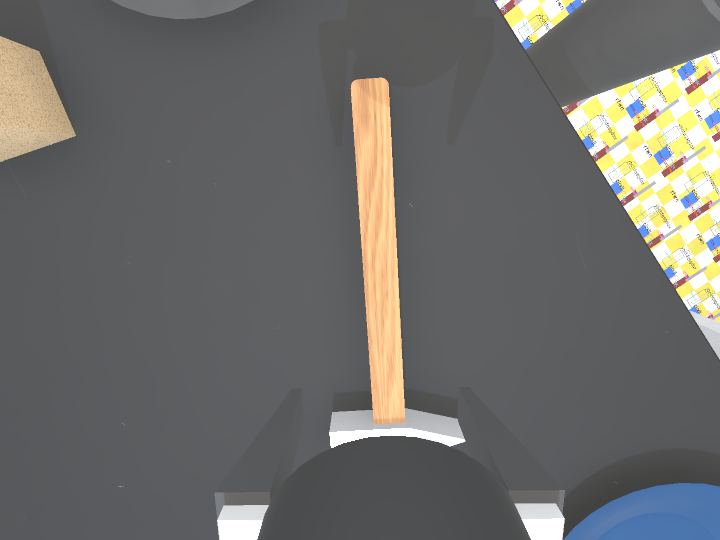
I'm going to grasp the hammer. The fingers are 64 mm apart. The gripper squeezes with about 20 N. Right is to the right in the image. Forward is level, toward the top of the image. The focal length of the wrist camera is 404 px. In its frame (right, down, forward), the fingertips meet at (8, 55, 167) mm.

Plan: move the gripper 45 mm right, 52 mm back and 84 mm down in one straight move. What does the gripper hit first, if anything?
Nothing
